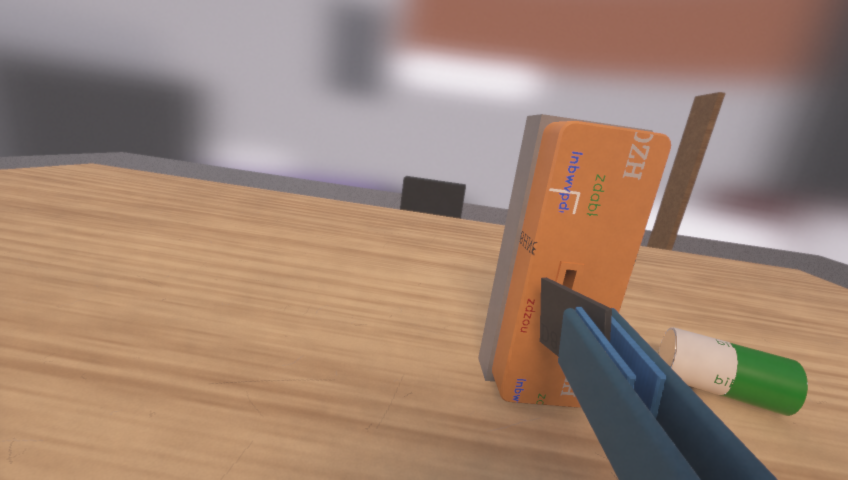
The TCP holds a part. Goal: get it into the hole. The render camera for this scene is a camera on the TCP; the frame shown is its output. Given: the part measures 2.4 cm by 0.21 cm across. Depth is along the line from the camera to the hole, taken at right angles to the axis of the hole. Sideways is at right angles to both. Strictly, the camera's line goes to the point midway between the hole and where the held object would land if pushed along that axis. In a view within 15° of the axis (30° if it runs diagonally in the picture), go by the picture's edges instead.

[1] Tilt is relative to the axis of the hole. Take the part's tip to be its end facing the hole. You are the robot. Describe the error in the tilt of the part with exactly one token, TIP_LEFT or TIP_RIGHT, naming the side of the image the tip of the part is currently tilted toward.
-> TIP_LEFT
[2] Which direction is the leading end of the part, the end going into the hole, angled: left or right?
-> left
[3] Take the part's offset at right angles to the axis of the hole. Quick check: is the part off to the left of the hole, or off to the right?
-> It's off to the left.
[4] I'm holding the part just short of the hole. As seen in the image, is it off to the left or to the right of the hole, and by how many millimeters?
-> To the left, 7 mm
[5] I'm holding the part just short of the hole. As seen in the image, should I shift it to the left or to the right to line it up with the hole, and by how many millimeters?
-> To the right, 7 mm
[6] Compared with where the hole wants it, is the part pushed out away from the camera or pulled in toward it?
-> Pulled in
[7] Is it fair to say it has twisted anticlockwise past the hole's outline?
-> Yes
